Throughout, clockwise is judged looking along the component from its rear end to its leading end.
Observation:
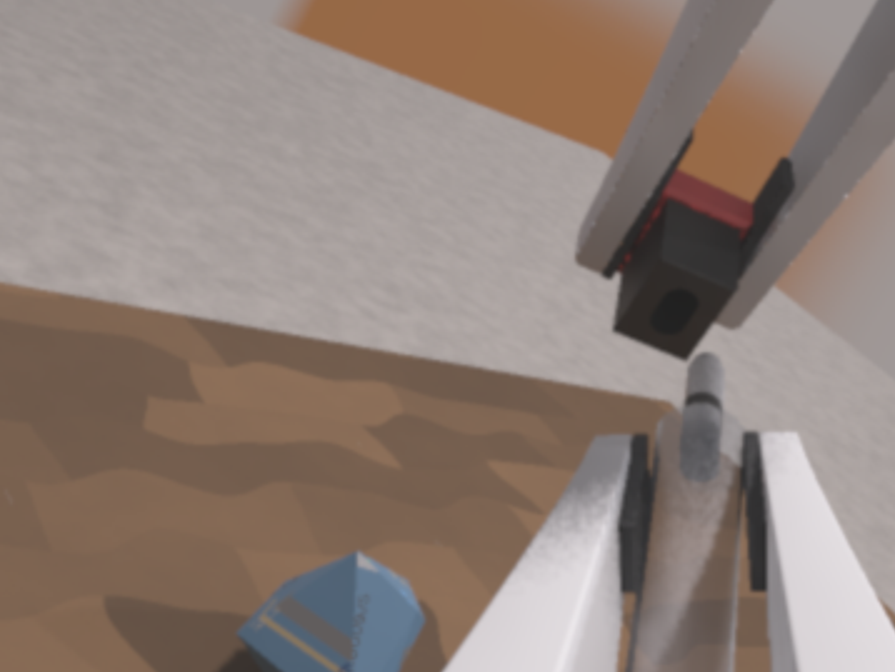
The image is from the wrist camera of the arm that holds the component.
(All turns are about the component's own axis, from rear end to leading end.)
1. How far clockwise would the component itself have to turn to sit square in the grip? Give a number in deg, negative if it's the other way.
0
